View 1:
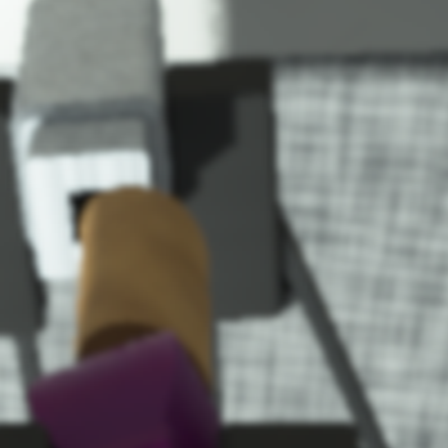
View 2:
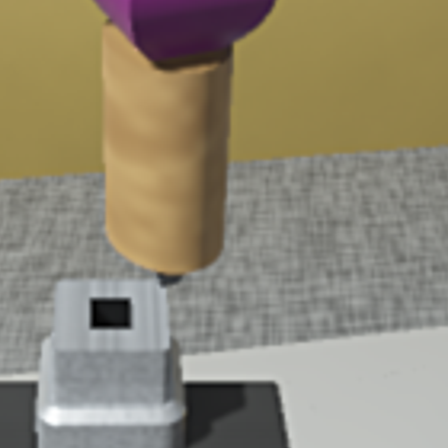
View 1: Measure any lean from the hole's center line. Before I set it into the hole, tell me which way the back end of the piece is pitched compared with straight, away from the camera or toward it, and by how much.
Away from the camera by 4°

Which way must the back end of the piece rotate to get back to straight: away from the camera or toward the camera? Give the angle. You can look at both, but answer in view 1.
Toward the camera, 4°

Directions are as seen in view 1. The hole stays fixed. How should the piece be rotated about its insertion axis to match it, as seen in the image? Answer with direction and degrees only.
clockwise 20 degrees

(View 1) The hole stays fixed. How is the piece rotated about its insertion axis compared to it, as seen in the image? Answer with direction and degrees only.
counterclockwise 20 degrees

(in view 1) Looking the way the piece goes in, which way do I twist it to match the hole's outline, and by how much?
Clockwise, 20°

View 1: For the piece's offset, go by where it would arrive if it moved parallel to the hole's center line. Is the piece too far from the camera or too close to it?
Too close to the camera, by 1.9 mm.

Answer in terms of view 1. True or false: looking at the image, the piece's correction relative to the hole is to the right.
False

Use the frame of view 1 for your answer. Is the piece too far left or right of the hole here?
right

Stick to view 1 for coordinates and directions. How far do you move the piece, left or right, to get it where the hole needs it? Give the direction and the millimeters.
4.5 mm left
